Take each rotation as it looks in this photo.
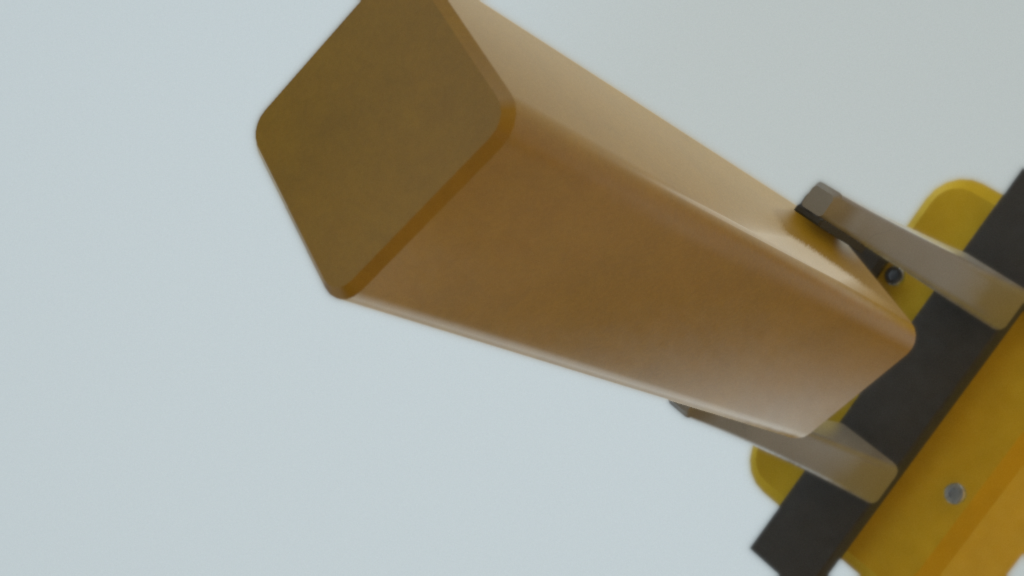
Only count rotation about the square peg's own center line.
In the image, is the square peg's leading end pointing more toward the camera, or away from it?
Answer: toward
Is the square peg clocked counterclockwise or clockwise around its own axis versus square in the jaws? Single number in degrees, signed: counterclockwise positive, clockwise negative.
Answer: -16
